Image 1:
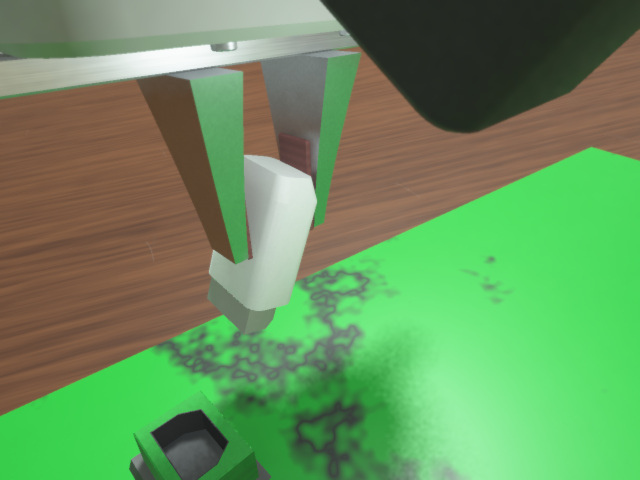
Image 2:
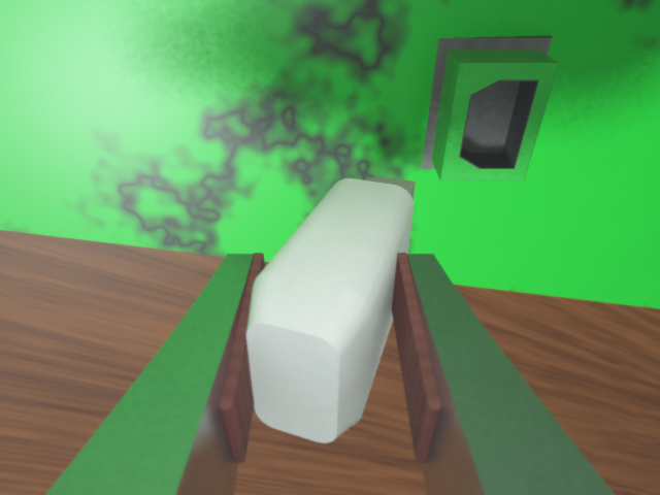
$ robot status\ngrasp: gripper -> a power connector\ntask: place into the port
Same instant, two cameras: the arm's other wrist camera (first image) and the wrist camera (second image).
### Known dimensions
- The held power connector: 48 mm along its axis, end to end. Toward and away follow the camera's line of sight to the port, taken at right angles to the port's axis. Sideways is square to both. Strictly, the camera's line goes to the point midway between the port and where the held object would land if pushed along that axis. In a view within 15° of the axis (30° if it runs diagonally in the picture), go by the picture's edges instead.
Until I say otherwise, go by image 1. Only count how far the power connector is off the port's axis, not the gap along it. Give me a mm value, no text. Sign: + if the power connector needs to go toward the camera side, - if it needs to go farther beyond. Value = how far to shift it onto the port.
22.9
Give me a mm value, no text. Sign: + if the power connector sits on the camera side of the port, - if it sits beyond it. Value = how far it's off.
-22.9
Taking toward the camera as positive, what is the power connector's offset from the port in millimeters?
-22.9 mm
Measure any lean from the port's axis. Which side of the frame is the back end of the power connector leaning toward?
Right
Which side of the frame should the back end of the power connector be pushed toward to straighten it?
Left
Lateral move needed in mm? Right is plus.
-22.0 mm
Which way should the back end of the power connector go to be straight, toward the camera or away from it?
Toward the camera, by 3°.
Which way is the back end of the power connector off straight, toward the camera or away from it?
Away from the camera, by 3°.
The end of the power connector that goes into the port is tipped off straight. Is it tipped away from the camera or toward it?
toward
